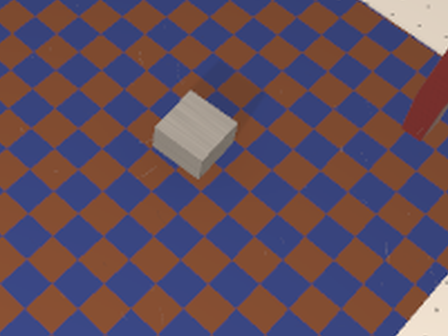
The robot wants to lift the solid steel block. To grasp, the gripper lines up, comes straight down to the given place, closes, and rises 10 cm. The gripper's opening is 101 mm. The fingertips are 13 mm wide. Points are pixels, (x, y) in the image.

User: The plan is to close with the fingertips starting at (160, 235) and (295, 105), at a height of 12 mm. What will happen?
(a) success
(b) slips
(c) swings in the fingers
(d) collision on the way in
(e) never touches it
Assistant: e
